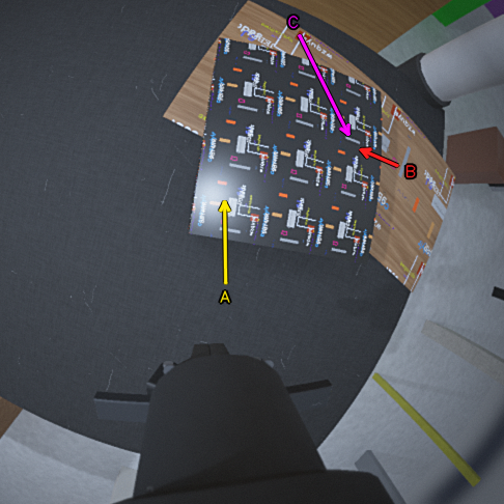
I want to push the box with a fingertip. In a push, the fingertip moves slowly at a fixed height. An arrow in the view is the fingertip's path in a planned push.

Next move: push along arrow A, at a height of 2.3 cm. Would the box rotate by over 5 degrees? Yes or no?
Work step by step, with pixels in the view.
The push goes from [225, 283] to [224, 202].
In the view, it goes mostly up.
The center of mass is at [292, 152].
The push's line passes left of the center of mass.
Pushing up, left of the center of mass, turns it clockwise.
Answer: Yes
